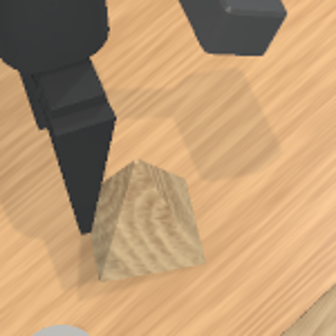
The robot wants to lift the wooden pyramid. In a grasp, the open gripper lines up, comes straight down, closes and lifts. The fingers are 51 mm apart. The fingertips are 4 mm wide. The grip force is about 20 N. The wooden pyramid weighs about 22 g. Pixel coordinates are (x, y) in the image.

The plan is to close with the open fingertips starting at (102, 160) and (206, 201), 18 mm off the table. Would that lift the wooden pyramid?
No
